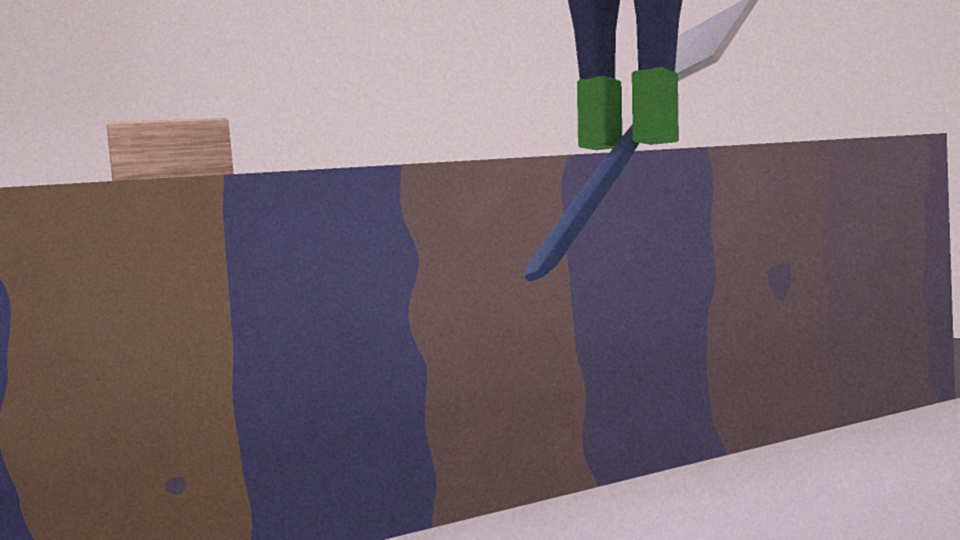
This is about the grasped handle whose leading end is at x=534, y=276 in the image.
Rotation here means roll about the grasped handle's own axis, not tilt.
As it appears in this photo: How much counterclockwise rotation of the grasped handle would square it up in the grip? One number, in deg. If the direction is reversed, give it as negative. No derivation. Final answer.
-18
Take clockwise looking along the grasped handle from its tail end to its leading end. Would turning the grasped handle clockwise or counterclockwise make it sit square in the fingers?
Counterclockwise
